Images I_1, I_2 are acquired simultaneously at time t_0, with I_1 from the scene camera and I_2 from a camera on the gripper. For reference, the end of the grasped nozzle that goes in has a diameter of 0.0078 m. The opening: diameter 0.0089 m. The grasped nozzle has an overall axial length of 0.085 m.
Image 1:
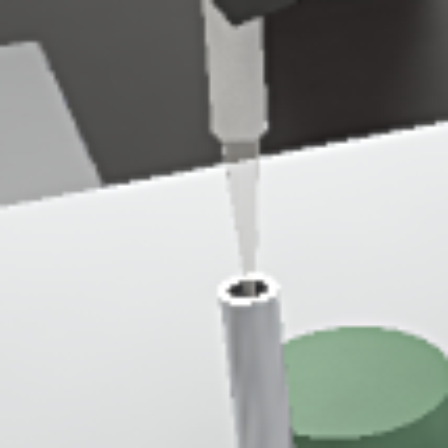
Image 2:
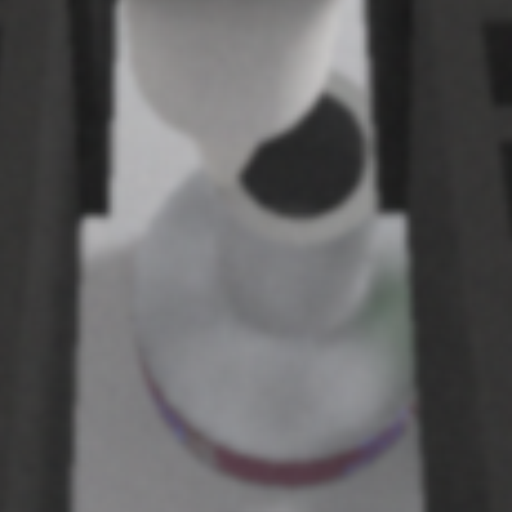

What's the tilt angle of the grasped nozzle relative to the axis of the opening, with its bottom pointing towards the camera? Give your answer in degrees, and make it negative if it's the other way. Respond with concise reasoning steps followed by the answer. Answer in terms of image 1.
Bottom at [251, 300]
50 mm back along its center line: [236, 72]
If it were straight, that would be at [226, 74]
The difference has a component of 0.9 px further from the camera
At about 2.08 px/mm, that's 0.9 / 2.08 = 0.4 mm
Its back end leans asin(0.4 / 50) = 0° that way
=> 0
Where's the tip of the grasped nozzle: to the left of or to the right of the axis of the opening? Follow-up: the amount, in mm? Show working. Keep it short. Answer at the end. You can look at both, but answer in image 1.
Bottom at [251, 300], opening at [248, 289]
Gap along the axis ≈ 0.2 mm
Pushed straight in, it lands at [251, 301]
Its miss has a component of 1.3 px to the right
Scale that way ≈ 4.95 px/mm
Offset = 1.3 / 4.95 = 0.3 mm
=> right, 0.3 mm
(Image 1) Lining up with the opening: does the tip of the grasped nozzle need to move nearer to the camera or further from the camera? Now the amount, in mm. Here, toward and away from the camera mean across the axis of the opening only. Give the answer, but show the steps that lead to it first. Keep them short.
Image 1: bottom at [251, 300], opening at [248, 289]
Image 2: bottom at [223, 176], opening at [299, 152]
Let g be the gap along the axis, d the offset away from image 1's camera, and s the offset to the right in image 1
s ≈ 0.3 mm
In image 1 it looks -2.4 mm out along the axis: 0.87 g + 0.49 d = -2.4
In image 2 it looks -4.9 mm across the axis (right is positive): 0.94 d + 0.33 s = -4.9
Solving: g = 0.2 mm, d = -5.3 mm
=> further, 5.3 mm
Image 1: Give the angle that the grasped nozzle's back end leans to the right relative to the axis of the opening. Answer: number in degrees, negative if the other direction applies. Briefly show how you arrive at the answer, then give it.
Bottom at [251, 300]
50 mm back along its center line: [236, 72]
If it were straight, that would be at [226, 74]
The difference has a component of 9.8 px to the right
At about 5.24 px/mm, that's 9.8 / 5.24 = 1.9 mm
Its back end leans asin(1.9 / 50) = 2° that way, so its bottom points to the left
=> +2
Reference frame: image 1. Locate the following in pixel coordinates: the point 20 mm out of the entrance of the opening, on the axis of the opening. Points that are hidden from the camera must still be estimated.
[239, 202]
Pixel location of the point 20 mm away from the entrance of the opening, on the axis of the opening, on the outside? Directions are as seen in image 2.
[305, 77]
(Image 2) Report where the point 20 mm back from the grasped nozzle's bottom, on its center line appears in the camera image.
[226, 115]
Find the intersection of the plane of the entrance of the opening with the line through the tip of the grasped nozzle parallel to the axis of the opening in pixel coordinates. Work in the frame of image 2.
[223, 176]
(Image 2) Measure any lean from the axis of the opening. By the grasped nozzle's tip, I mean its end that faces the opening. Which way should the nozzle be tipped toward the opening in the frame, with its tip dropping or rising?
dropping
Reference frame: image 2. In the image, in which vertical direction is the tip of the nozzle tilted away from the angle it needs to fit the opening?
Up
